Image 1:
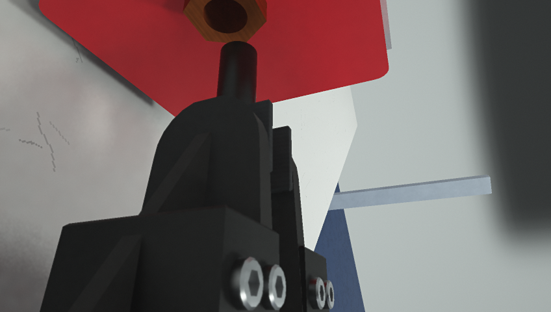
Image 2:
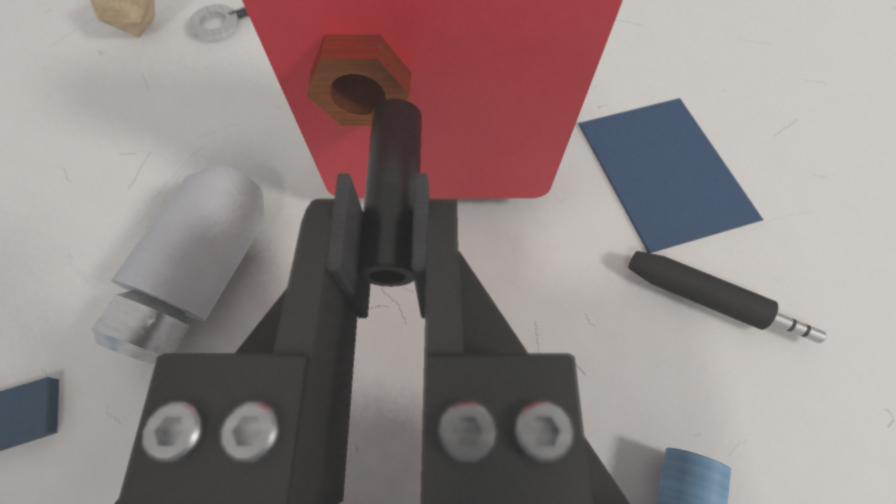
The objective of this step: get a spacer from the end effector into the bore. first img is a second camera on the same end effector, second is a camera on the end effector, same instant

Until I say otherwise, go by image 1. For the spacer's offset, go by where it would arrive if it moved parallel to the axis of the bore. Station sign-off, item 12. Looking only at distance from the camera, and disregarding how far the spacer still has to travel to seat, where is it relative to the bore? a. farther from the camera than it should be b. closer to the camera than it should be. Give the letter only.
a
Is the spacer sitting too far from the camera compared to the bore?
Yes
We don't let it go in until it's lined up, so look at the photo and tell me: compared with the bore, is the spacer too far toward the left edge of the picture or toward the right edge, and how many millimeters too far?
Toward the right edge, 3.9 mm
